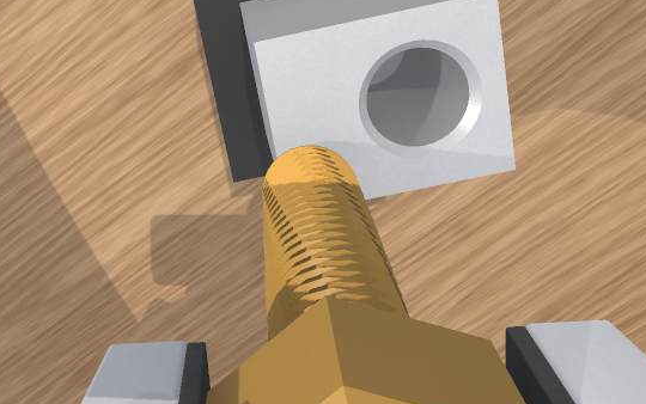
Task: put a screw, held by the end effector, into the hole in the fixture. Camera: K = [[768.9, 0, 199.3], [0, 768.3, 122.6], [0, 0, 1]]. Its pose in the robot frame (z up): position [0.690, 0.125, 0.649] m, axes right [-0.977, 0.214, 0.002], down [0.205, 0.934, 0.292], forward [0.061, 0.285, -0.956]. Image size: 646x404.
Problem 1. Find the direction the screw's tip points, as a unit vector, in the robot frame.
[-0.06, 0.03, -1.00]
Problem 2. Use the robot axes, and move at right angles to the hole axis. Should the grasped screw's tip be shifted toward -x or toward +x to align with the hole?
-x
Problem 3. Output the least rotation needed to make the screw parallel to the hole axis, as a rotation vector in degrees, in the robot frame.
[-2, -3, 0]
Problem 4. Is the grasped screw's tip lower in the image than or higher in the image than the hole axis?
lower
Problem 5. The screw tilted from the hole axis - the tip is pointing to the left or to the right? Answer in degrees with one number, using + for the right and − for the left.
4
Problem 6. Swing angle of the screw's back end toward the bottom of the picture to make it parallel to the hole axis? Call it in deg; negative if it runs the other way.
1
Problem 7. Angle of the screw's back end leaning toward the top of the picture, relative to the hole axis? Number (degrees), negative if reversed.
1
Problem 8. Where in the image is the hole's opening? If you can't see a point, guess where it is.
(420, 100)
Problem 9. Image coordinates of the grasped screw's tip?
(309, 188)
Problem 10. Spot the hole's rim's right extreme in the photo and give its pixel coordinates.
(472, 100)
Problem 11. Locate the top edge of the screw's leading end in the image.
(310, 147)
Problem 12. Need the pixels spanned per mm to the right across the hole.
4.8
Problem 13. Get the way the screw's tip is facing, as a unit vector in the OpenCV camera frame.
[0.06, -0.27, 0.96]
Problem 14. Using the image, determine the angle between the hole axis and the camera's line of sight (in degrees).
22°
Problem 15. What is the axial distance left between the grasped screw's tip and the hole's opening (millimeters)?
4.3 mm
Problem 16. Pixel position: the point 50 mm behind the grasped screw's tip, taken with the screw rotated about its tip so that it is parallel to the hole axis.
(356, 316)
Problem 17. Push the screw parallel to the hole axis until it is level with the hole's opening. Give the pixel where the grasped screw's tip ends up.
(306, 180)
